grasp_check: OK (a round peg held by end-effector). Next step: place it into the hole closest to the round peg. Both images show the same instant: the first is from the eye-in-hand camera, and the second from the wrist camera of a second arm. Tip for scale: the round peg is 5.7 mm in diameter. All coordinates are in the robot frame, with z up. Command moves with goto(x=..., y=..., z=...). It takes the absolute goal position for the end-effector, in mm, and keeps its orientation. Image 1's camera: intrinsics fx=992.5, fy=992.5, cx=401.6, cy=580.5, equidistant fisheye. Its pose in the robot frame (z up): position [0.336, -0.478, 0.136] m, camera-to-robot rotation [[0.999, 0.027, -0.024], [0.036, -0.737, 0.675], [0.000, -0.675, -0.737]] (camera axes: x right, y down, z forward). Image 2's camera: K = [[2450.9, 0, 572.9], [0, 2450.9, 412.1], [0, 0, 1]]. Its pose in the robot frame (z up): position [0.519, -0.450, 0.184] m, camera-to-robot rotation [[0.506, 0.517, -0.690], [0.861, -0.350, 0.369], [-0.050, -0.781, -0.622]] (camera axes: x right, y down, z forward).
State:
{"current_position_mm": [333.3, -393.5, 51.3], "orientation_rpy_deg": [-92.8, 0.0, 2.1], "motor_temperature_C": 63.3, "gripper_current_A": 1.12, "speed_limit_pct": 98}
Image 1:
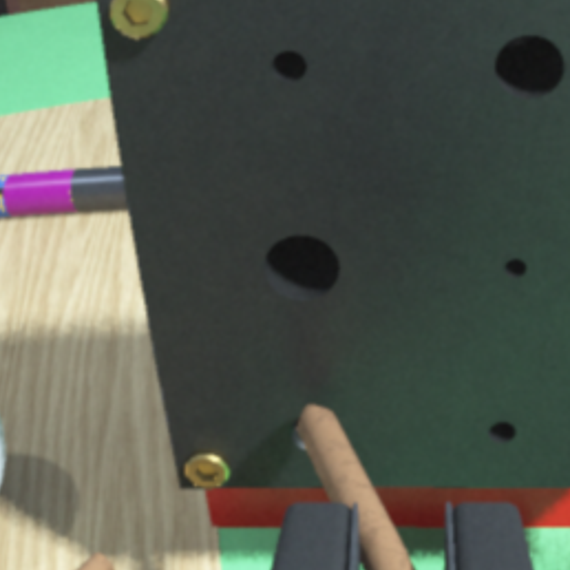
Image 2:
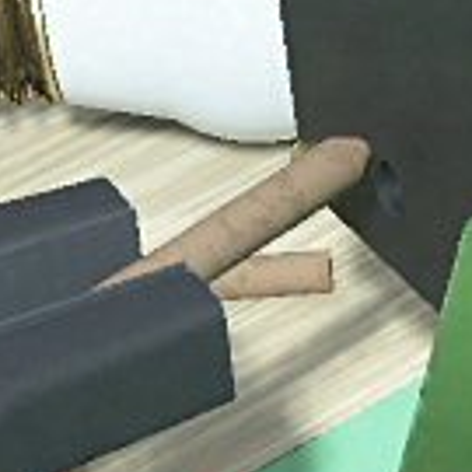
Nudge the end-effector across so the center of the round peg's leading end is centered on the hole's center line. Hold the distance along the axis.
goto(x=333.3, y=-393.5, z=45.6)
